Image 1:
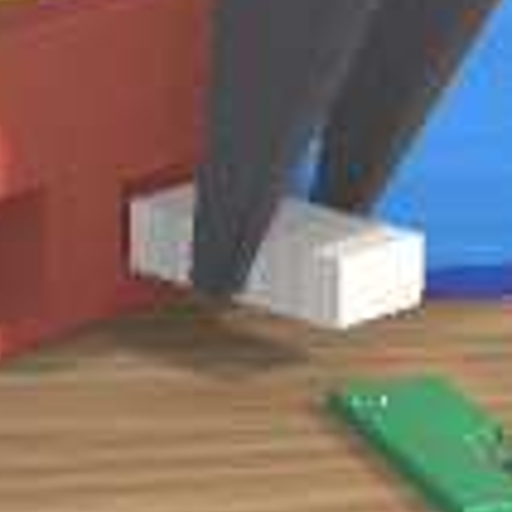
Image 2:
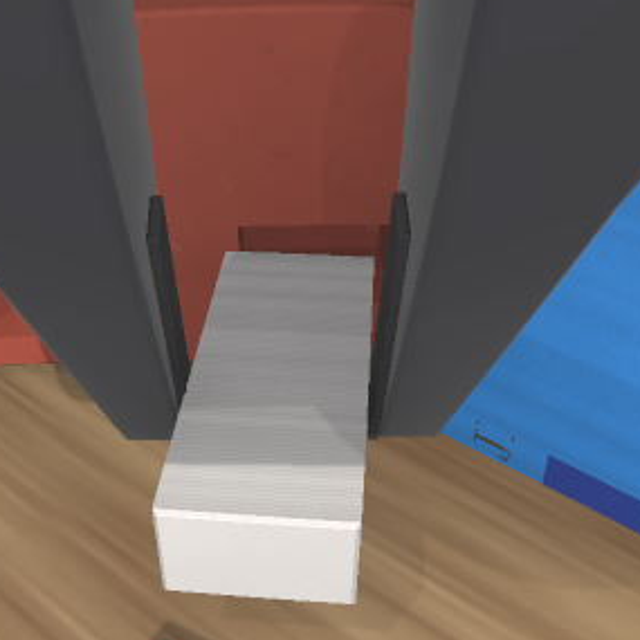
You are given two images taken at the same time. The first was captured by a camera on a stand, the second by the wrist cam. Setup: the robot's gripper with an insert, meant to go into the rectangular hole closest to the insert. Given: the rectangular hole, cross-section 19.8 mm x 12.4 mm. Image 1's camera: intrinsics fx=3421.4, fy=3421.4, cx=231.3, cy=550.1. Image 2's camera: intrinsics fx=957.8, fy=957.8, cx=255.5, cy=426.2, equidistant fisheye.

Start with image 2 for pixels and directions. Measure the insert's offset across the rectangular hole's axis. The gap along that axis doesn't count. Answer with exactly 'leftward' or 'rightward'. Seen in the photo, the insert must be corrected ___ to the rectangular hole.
rightward

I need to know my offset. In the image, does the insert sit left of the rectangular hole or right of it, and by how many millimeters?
Left of it, 2.2 mm

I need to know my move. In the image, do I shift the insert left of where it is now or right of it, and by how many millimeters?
Right of it, 2.2 mm

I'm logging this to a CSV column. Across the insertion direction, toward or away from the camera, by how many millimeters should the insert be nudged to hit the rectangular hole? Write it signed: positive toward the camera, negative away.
1.2

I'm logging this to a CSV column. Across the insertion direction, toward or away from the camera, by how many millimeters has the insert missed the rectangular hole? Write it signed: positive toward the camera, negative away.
-1.2

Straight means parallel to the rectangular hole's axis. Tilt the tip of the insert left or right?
Left

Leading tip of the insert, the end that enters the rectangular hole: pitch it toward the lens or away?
Toward the lens

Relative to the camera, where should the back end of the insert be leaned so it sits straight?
Away from the camera
